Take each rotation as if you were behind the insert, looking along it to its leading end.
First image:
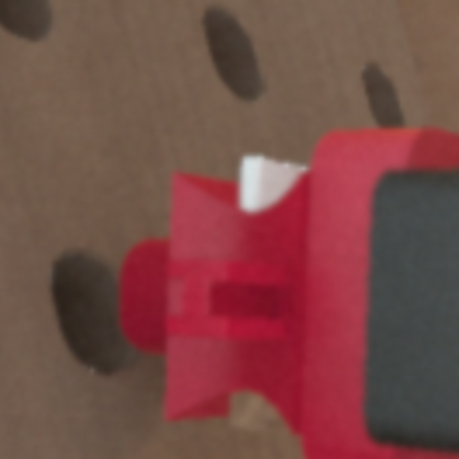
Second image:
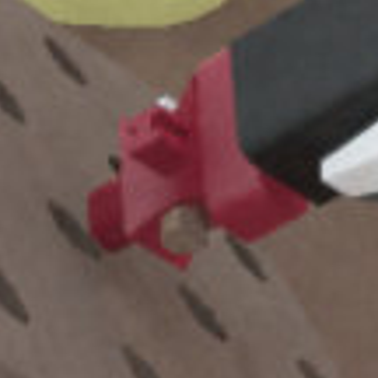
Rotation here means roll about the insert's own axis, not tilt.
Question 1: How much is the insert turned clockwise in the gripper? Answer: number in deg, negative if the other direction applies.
0
